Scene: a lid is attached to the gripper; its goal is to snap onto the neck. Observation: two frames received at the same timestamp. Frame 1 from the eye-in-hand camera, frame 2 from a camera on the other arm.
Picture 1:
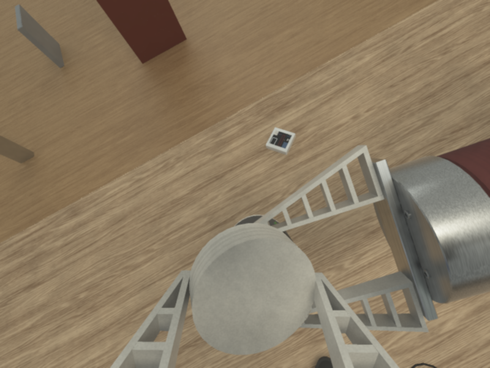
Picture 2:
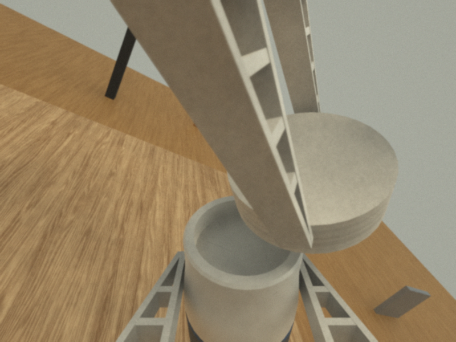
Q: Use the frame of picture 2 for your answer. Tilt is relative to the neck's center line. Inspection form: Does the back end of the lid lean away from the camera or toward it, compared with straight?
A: The back end leans 14° toward the camera.
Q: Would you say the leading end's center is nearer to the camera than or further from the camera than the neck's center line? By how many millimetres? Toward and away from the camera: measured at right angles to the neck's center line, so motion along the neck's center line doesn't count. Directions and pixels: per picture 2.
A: further, 11 mm
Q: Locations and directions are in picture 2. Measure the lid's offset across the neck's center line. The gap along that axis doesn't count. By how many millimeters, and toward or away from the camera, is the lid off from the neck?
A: 11 mm away from the camera.
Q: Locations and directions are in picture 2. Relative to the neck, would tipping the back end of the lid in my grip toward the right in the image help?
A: Yes
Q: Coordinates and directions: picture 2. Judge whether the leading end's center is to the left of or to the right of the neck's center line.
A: right
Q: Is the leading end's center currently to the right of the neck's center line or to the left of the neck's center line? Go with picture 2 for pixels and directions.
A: right
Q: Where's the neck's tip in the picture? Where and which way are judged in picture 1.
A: (269, 297)
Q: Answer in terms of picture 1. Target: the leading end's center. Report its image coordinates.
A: (247, 277)
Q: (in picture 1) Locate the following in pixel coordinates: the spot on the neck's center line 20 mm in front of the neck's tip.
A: (274, 320)
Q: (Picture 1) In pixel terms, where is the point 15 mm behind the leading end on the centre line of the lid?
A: (257, 297)
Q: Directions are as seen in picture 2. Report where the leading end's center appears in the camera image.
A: (304, 187)
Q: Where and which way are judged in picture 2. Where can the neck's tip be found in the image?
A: (243, 231)
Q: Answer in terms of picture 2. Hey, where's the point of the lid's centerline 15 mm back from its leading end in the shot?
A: (304, 158)
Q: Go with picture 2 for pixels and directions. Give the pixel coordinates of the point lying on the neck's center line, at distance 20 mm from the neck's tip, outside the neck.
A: (245, 191)
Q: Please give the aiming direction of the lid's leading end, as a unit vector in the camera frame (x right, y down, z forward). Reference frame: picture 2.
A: [0.22, 0.71, 0.66]
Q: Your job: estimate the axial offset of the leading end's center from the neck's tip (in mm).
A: 18 mm
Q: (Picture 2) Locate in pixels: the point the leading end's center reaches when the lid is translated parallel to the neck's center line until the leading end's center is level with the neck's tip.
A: (297, 222)
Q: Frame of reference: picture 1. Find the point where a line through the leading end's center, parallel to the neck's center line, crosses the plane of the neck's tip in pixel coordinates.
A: (246, 262)
